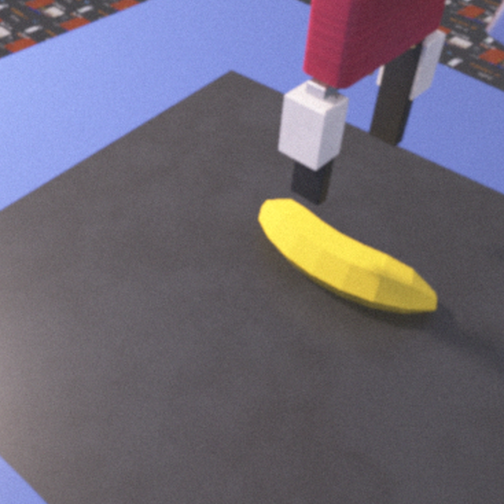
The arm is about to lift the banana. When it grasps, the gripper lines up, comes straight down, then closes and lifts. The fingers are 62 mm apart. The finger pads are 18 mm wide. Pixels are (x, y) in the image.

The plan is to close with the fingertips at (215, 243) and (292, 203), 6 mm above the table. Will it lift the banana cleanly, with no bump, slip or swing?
Yes
